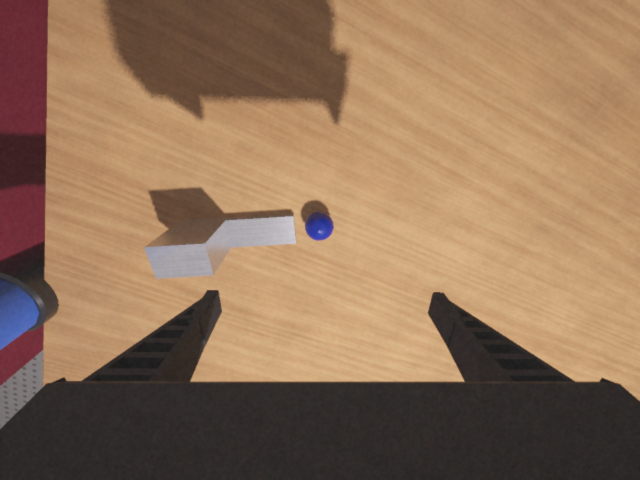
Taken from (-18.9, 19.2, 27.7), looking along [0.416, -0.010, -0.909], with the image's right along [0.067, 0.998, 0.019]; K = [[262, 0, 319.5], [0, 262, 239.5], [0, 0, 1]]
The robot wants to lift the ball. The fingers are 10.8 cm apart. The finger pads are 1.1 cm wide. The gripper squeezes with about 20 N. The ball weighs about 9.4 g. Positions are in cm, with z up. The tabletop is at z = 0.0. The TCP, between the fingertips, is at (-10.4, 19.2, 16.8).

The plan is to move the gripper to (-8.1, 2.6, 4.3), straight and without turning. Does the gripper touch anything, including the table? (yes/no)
yes

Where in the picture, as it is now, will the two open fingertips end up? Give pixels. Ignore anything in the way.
(99, 251) and (210, 253)

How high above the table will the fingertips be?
4.3 cm
